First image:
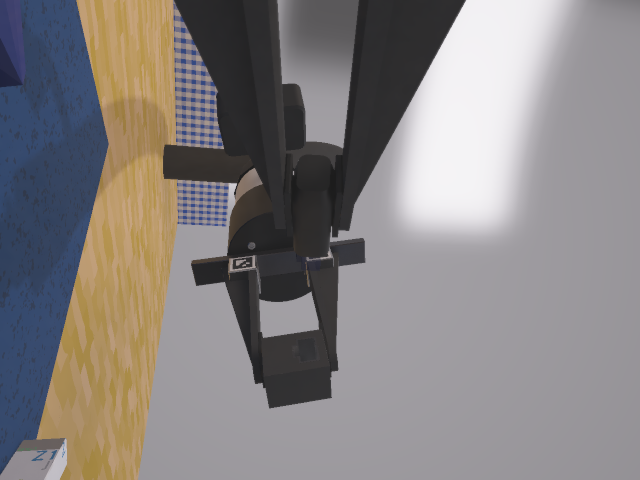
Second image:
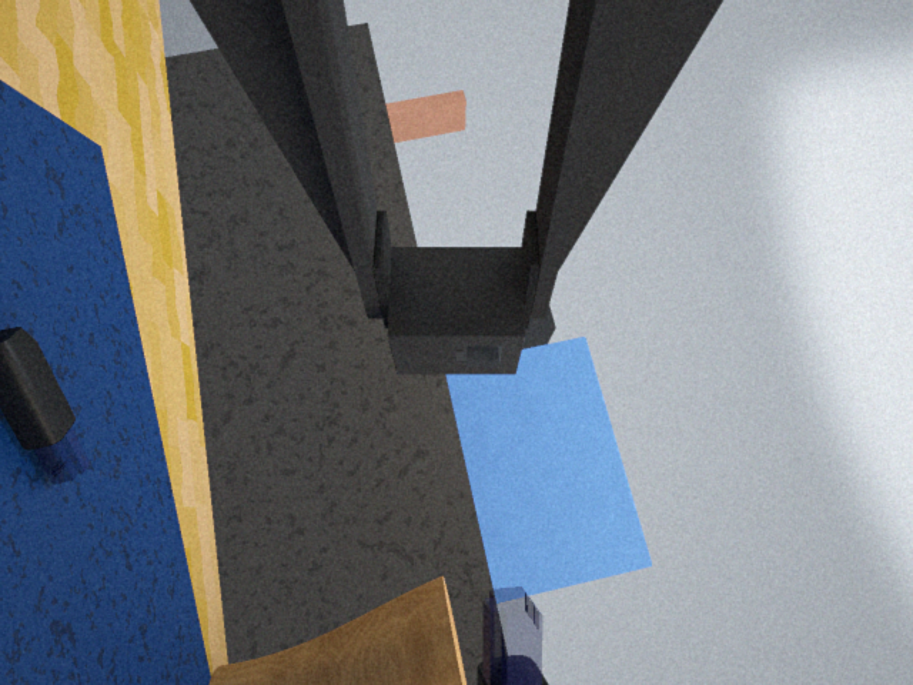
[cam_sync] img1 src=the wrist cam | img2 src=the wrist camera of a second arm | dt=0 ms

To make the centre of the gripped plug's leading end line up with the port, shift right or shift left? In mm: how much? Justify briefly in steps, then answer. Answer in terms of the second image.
Tip at [514, 600], port at [483, 357]
Gap along the axis ≈ 48.7 mm
Pushed straight in, it lands at [506, 357]
Its miss has a component of 22.4 px right
Scale that way ≈ 4.63 px/mm
Offset = 22.4 / 4.63 = 4.8 mm
=> 4.8 mm left
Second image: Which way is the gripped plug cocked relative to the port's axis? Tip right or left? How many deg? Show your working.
Tip at [514, 600]
10 mm back along its center line: [514, 653]
If it were straight, that would be at [516, 661]
The difference has a component of 1.4 px left
At about 5.49 px/mm, that's 1.4 / 5.49 = 0.3 mm
Its back end leans asin(0.3 / 10) = 2° that way, so its tip points right
=> 2 deg right
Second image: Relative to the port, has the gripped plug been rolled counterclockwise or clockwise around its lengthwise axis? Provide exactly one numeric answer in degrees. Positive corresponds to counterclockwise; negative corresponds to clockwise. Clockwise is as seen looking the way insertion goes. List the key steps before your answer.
Across its tip, its midline runs from [491, 603] to [537, 598]
Matched to the port, that would run from [491, 600] to [538, 600]
So it's rolled about 12° clockwise
=> -12
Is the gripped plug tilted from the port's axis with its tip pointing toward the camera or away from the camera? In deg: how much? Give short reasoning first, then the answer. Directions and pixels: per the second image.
If it were straight, the gripped plug would be seen about 89° from end-on
It's seen about 116° from end-on
Its back end leans 116 - 89 = 27° away from the camera, so its tip points toward the camera
=> 27 deg toward
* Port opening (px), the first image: [307, 349]
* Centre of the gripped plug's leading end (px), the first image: [311, 256]
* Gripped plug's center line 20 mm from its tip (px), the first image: [312, 228]
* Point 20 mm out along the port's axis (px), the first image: [304, 315]
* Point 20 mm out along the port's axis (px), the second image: [485, 448]
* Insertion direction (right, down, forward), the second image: [0.00, -0.92, 0.40]
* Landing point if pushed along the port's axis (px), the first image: [318, 348]
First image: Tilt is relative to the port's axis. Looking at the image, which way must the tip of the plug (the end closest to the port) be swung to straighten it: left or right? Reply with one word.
right
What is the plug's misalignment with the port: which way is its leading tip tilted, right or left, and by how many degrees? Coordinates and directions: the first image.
Left, 2 degrees
